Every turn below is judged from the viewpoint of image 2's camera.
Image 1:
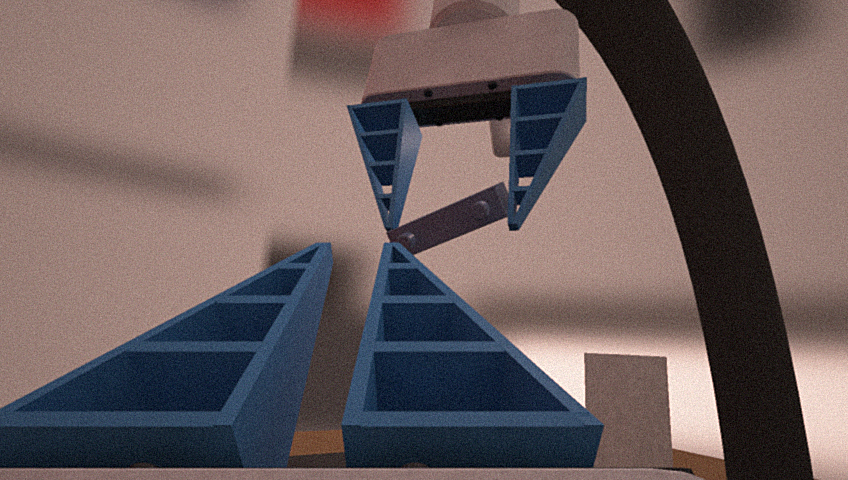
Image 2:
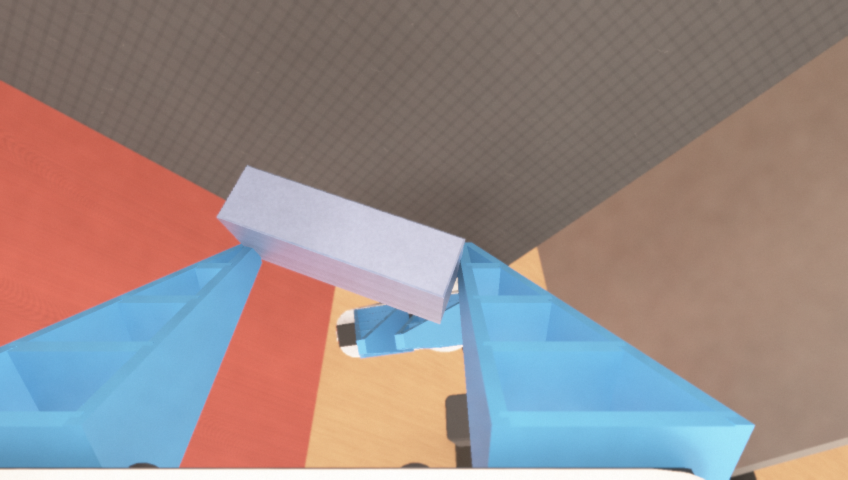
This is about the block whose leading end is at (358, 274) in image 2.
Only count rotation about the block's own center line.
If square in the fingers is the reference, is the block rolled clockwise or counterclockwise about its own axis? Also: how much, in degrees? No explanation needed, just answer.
20° clockwise
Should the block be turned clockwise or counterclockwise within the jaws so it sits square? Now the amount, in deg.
20° counterclockwise
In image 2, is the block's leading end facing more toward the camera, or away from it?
away
